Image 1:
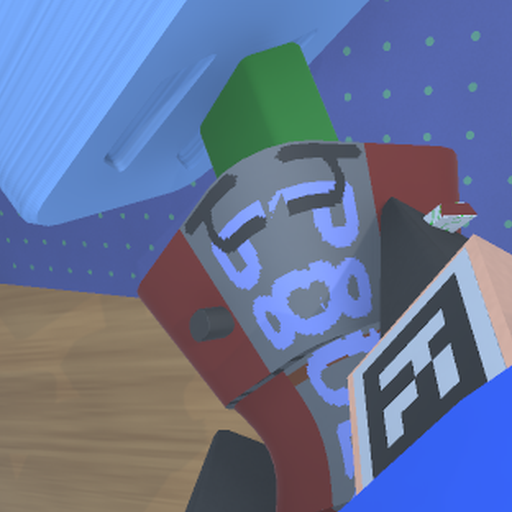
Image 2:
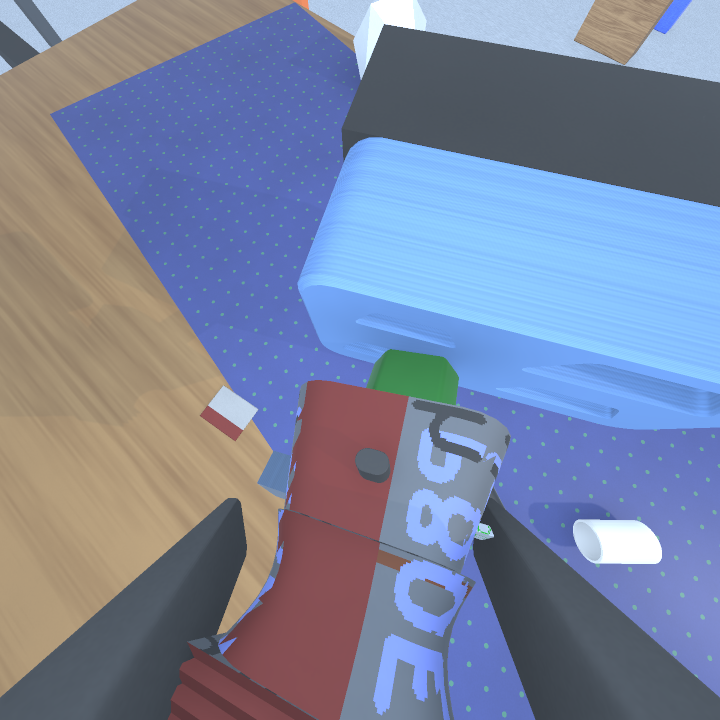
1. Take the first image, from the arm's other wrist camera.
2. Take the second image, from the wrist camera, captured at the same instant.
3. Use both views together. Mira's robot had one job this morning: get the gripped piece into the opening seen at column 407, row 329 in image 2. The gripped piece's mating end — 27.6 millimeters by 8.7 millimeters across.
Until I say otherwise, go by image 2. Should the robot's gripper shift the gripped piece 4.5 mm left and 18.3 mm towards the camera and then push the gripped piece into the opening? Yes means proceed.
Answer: No. Tilt the gripped piece's back end 20.6 degrees away from the camera, pivoting on its leading end. Turn it 14.3 degrees clockwise, as seen from its back end. Then make that move, and push it straight in.
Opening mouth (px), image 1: (149,119)
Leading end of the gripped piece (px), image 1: (238,96)
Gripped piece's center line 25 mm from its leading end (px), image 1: (286,220)
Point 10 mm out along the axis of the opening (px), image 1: (185,170)
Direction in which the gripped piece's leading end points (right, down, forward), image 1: [-0.33, -0.93, 0.18]
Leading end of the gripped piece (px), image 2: (415,361)
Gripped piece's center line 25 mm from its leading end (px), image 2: (398,432)
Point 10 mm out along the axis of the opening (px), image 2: (398,364)
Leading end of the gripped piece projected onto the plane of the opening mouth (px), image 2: (417,355)
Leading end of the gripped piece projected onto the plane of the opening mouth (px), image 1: (231,86)
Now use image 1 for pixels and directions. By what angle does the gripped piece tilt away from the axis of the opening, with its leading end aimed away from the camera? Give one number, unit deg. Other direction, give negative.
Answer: 16.2
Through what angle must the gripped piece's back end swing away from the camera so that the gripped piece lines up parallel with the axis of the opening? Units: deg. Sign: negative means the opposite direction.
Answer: 16.2
